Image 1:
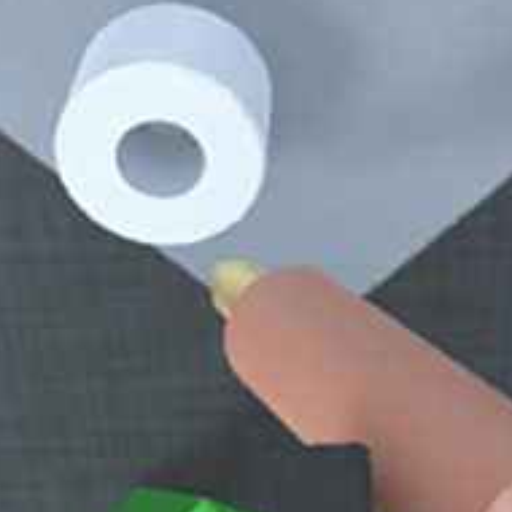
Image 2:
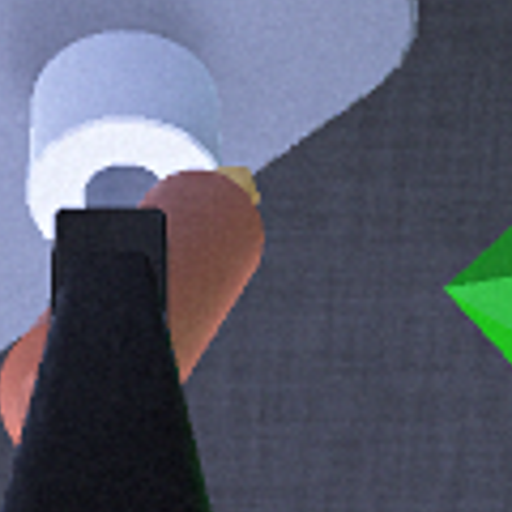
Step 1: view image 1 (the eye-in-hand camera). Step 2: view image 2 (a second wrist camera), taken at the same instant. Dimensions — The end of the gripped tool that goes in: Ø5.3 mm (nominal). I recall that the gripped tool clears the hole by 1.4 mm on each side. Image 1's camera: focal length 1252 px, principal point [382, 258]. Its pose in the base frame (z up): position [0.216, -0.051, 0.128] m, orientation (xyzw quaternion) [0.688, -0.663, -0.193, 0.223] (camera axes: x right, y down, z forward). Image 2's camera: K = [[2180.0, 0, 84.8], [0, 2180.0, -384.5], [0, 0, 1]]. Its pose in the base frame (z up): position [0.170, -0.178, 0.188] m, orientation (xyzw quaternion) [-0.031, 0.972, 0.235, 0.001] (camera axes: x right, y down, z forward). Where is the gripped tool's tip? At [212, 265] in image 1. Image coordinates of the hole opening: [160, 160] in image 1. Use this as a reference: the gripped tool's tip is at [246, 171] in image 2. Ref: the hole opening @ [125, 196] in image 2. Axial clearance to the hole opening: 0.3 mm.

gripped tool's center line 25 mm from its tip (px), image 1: [317, 353]
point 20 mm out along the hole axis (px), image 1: [129, 292]
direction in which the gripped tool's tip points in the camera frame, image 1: [-0.44, -0.26, 0.86]
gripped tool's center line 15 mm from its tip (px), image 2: [211, 218]
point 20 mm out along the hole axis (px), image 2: [125, 358]
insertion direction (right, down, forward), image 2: [0.02, -0.46, 0.89]
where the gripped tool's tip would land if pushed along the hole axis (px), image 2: [246, 168]
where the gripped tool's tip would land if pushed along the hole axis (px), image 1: [212, 263]
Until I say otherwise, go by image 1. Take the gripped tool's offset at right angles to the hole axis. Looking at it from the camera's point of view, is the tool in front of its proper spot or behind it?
behind
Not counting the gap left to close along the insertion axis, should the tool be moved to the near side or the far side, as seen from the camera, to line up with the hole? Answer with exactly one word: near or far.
near
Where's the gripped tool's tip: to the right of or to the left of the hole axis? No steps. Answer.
right
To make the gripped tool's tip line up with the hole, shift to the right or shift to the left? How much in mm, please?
6 mm left
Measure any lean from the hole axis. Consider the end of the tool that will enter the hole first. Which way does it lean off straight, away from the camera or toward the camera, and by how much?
Away from the camera, 22°
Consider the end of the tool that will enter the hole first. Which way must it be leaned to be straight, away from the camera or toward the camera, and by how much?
Toward the camera, 22°
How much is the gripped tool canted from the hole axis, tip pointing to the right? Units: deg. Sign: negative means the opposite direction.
-20
